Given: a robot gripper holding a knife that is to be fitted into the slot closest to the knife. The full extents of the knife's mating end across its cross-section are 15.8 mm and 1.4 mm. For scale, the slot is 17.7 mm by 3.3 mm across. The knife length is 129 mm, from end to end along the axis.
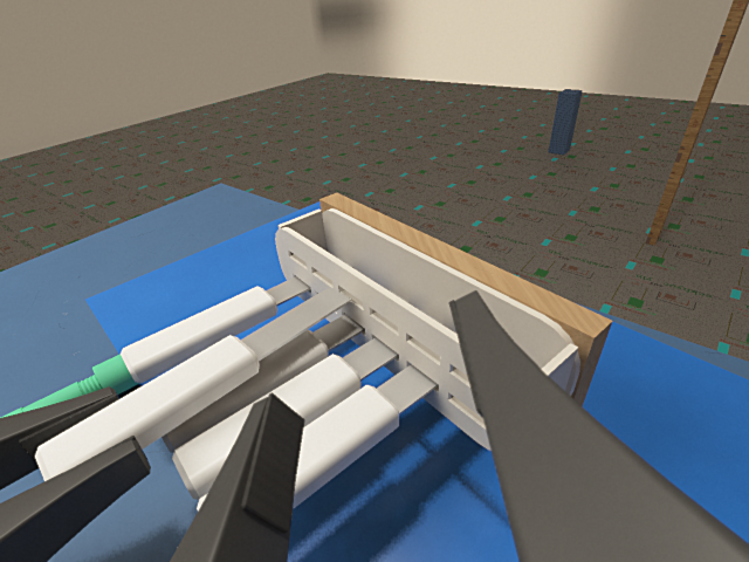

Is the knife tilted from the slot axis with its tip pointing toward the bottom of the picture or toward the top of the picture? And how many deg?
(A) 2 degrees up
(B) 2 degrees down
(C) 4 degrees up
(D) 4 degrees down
C
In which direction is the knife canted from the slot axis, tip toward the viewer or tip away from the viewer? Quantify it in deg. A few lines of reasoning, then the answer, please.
If it were straight, the knife would be seen about 65° from end-on
It's seen about 60° from end-on
Its back end leans 65 - 60 = 5° toward the viewer, so its tip points away from the viewer
=> Away, 5 degrees
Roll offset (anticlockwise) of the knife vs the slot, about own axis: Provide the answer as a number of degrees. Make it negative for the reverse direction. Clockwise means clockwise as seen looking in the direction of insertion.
0
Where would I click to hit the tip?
(340, 293)
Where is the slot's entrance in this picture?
(350, 297)
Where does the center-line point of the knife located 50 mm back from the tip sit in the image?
(253, 347)
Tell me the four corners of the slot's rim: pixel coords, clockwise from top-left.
(339, 286), (361, 302), (361, 308), (339, 292)
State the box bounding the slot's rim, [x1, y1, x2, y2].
[339, 286, 361, 308]
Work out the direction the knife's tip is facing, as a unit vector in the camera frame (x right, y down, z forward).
[0.70, -0.45, 0.55]
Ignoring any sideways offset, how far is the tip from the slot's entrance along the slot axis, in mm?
1.7 mm
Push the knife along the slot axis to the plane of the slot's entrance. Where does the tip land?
(343, 292)
